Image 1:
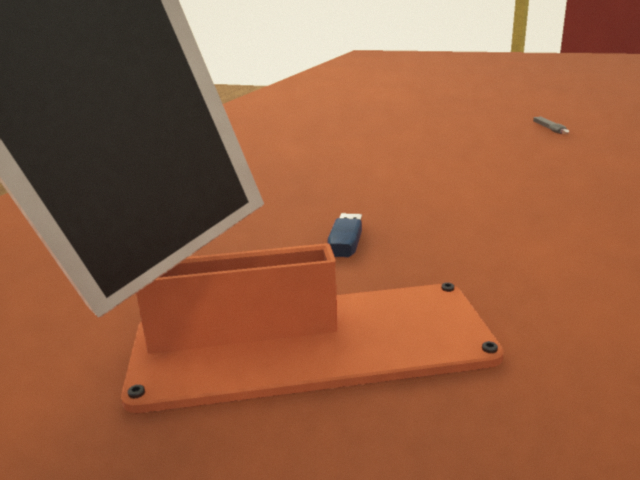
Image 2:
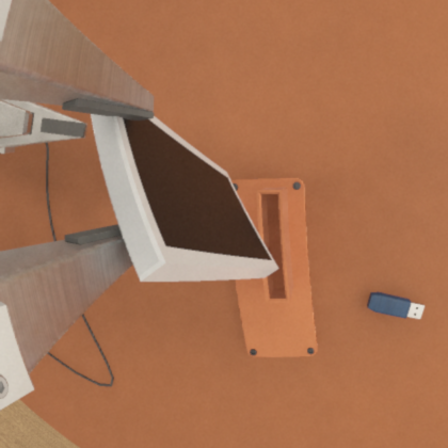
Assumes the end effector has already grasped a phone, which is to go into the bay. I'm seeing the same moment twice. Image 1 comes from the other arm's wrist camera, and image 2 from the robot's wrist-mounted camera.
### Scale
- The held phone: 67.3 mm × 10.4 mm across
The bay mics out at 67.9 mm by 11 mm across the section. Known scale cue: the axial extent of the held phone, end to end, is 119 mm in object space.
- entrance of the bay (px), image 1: (236, 261)
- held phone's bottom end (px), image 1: (181, 254)
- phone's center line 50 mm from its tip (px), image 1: (110, 123)
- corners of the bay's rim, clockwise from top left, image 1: (145, 264), (323, 246), (327, 259), (141, 277)
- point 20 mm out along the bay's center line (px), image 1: (231, 212)
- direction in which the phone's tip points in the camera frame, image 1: [0.28, 0.79, 0.54]
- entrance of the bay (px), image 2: (272, 248)
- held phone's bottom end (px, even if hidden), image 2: (244, 223)
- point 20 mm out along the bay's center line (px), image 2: (267, 255)
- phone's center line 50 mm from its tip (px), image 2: (207, 209)
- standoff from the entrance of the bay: 12.0 mm
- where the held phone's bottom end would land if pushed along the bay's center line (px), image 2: (248, 220)
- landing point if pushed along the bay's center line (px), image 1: (186, 285)

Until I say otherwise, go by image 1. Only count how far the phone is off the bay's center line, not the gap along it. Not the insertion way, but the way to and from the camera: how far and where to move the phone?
12.9 mm farther from the camera

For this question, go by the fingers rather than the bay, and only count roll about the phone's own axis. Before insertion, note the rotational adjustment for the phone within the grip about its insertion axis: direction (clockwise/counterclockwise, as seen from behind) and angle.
Clockwise, 32°

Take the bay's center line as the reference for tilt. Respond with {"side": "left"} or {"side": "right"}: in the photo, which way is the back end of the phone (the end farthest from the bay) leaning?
{"side": "left"}

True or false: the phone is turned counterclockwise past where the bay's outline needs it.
True

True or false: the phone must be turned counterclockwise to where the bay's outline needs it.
False

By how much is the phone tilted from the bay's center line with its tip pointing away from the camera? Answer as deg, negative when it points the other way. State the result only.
6

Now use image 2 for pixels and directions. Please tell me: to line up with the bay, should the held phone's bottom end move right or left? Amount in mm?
right, 14.7 mm

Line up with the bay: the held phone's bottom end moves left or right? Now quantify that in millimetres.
right, 14.7 mm
